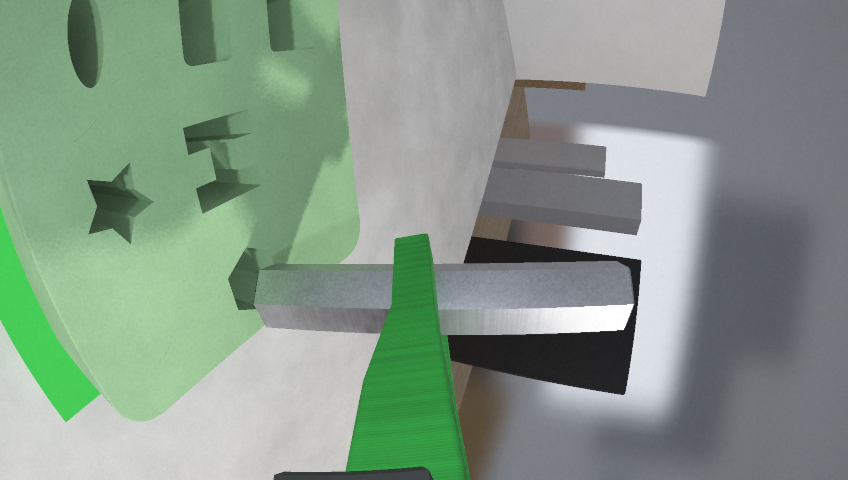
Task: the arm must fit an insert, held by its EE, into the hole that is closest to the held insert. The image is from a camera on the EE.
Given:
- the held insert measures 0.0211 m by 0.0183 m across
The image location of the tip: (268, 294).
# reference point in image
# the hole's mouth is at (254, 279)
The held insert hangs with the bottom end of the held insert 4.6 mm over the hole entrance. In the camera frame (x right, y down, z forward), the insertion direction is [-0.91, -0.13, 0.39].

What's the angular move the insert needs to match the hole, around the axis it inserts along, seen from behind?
11 degrees clockwise
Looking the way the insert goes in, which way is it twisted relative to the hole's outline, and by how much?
Counterclockwise, 11°
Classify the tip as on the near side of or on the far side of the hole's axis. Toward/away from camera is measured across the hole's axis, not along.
far side
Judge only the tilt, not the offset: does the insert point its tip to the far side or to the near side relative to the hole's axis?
near side
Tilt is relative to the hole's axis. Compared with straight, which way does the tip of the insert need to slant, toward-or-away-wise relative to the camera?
Away from the camera
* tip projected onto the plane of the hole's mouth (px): (258, 291)
